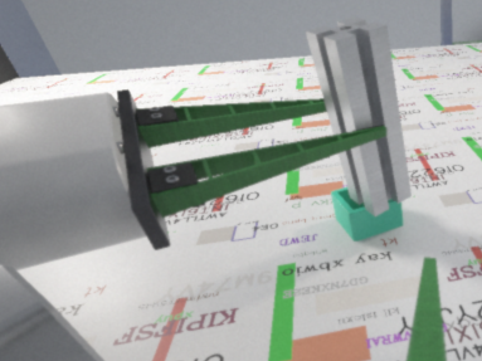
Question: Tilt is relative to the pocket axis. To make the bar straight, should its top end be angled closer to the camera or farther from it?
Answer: It should be angled farther from the camera.

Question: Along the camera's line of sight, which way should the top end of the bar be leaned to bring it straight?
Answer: Away from the camera

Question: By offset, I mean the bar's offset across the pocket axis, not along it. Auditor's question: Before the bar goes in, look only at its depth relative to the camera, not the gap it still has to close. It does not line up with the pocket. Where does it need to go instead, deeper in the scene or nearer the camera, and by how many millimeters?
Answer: Deeper in the scene, 12.4 mm

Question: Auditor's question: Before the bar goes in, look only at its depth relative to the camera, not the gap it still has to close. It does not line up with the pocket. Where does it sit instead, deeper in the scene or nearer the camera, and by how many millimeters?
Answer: Nearer the camera, 12.4 mm

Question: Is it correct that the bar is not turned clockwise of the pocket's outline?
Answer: Yes

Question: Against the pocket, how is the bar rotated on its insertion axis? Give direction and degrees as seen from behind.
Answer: Anticlockwise 9°

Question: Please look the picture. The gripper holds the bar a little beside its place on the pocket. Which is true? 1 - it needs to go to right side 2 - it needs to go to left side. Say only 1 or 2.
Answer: 2

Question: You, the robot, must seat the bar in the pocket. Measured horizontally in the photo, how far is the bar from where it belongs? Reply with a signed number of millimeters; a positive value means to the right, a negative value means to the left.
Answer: +10.2 mm

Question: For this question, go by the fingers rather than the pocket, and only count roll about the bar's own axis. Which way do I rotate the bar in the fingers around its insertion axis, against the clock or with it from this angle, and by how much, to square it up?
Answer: With the clock, 10°

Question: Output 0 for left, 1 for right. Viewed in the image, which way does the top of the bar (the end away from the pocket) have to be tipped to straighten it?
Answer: 1

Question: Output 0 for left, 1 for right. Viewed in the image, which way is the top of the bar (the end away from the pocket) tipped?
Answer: 0

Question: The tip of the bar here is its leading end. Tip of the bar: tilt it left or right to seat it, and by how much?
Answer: Left by 4°
